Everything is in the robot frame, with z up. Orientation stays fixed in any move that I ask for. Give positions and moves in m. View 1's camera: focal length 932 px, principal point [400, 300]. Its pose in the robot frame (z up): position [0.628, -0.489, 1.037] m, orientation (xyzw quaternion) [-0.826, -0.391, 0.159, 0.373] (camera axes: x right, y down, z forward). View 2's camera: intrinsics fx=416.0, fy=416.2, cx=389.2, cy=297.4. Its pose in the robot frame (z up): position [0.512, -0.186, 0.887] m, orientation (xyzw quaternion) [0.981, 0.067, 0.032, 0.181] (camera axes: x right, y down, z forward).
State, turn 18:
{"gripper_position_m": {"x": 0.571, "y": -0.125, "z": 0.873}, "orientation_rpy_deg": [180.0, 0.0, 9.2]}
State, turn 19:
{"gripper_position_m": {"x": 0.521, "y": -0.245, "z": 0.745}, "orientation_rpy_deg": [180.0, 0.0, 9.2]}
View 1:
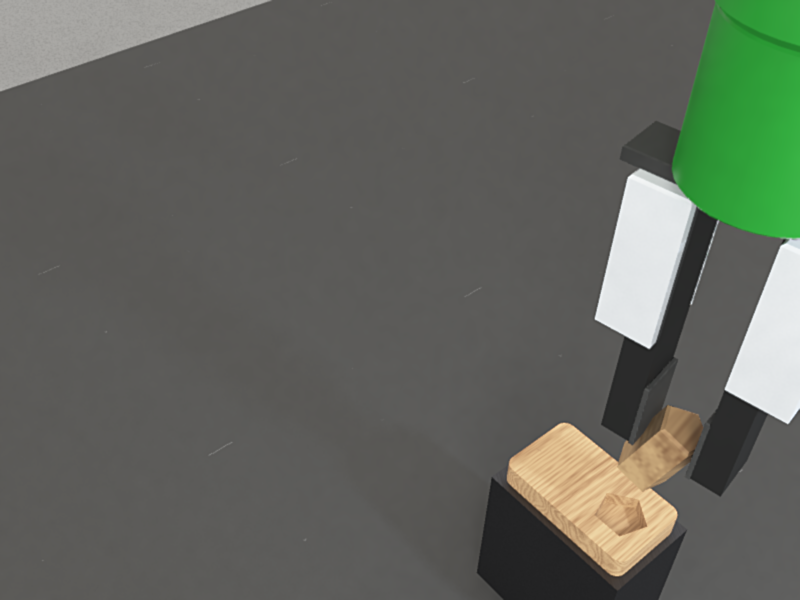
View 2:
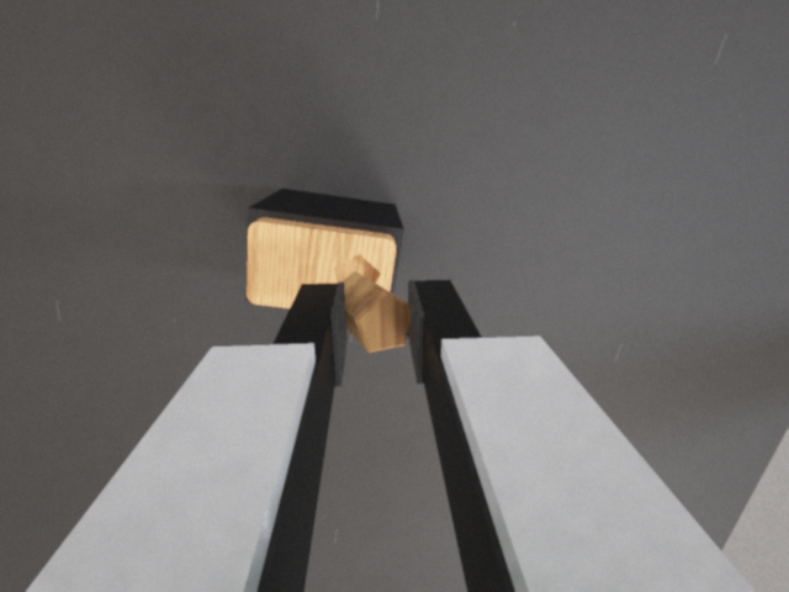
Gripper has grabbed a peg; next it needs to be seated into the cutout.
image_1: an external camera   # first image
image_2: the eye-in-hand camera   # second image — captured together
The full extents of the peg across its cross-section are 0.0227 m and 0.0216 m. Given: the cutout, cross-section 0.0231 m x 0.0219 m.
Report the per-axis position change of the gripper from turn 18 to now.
{"x": -0.050, "y": -0.120, "z": -0.128}
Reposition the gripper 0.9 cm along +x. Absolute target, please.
{"x": 0.530, "y": -0.245, "z": 0.745}
